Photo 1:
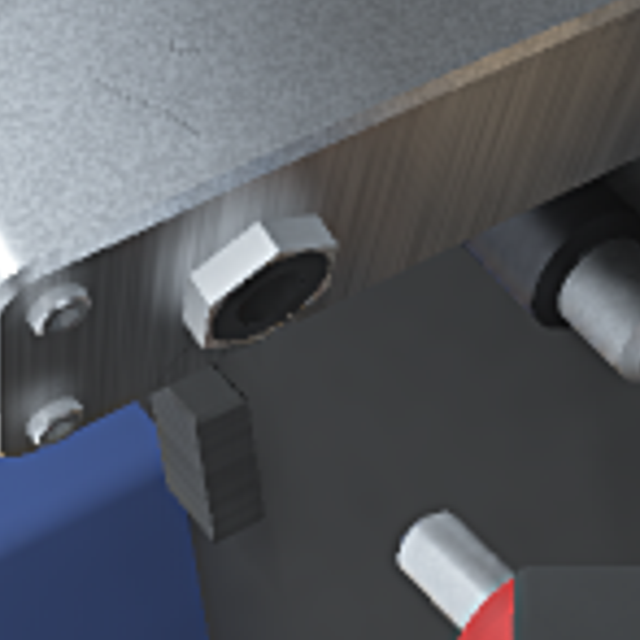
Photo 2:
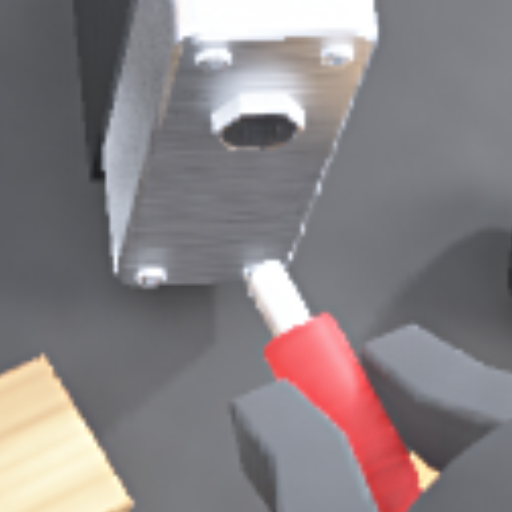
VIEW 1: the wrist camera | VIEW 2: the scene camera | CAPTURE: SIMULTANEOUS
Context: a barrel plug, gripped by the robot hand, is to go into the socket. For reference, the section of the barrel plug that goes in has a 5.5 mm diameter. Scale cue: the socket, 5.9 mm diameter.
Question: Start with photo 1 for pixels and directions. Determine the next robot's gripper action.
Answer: Swing the barrel plug's back end 8° to the left and 20° away from the viewer, pivoting on its tip. Shift the barrel plug 1 mm to the right and 2 mm toward the viewer. Then guide it straight in.
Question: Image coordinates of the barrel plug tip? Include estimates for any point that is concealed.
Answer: [423, 536]
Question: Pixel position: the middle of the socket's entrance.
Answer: [270, 297]
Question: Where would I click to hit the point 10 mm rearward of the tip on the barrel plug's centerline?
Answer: [506, 619]
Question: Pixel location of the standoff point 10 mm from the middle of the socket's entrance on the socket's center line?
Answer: [341, 401]
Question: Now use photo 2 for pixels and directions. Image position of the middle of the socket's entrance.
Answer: [259, 131]
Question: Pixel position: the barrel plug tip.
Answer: [260, 269]
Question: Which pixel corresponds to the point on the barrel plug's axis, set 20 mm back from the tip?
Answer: [329, 392]
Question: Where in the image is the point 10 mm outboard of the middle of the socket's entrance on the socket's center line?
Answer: [266, 194]
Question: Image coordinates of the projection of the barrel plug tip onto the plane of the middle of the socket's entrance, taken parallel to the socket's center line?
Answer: [243, 132]
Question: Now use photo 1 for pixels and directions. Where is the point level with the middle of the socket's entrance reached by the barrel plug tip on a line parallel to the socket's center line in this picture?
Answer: [268, 311]
